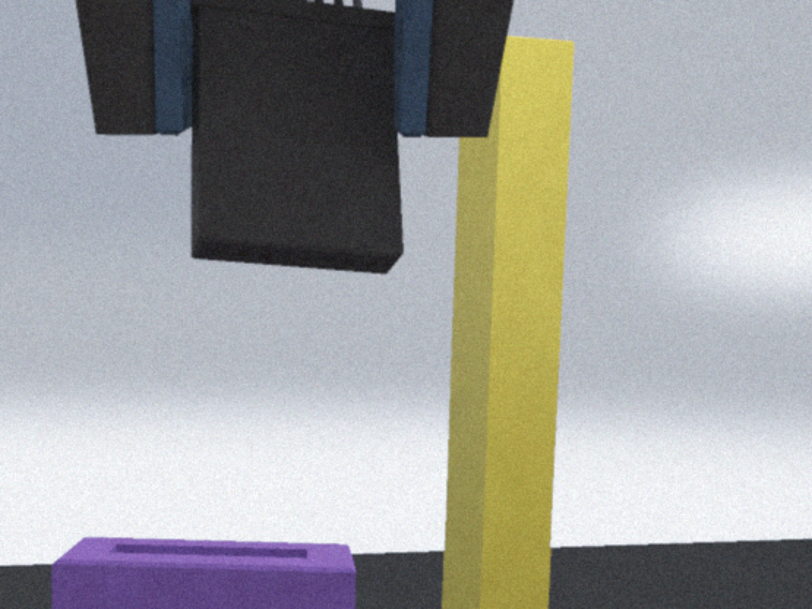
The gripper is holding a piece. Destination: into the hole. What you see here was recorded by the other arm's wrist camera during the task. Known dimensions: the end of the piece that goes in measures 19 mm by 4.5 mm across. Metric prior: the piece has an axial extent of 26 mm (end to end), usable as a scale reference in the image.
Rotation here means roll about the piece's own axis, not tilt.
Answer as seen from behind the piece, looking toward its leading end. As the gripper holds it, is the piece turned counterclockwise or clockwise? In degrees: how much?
Counterclockwise, 15°
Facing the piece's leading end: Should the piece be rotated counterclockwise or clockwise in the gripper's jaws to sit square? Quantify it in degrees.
Counterclockwise, 15°
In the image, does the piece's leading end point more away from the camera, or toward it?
Toward
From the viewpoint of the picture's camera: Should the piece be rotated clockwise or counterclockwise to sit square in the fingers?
Counterclockwise
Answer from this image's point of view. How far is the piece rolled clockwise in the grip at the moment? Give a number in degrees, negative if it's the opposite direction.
15
